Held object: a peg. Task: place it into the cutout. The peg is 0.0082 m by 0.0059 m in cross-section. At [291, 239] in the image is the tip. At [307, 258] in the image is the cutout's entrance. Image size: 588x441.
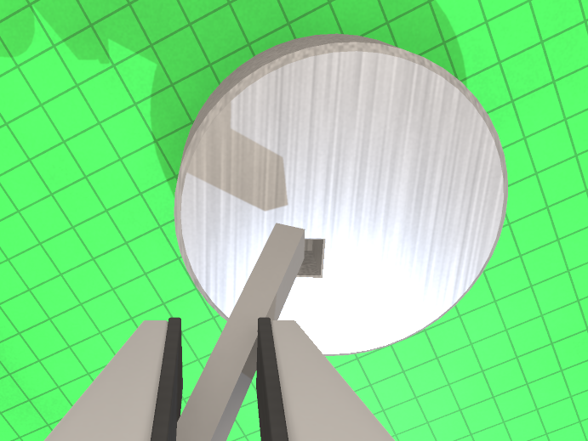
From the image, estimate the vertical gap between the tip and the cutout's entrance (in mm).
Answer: 10
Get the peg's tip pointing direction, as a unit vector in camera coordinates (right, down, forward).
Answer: [0.38, -0.67, 0.64]
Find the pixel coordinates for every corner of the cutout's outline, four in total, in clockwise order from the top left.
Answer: [294, 239], [323, 240], [320, 276], [292, 275]
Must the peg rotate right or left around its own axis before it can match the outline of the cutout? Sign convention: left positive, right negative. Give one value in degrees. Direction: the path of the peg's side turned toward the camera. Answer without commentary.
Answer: -1
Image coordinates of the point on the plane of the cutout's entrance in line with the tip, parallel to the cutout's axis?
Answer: [286, 221]
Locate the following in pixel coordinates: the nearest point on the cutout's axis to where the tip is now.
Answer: [314, 277]
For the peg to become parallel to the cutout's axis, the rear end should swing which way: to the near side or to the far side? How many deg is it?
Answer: 16 degrees to the near side
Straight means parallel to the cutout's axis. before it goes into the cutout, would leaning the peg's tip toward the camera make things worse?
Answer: yes
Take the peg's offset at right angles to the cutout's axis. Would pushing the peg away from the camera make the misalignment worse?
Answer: No
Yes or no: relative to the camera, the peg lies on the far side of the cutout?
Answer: No
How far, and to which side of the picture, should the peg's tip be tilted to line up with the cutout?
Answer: 29° to the left
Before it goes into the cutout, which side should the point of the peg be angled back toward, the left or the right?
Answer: It should be angled back toward the left.
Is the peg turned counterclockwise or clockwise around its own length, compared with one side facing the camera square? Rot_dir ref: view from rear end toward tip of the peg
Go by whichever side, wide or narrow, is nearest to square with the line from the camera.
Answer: counterclockwise
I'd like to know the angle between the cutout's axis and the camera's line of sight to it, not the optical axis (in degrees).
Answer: 25
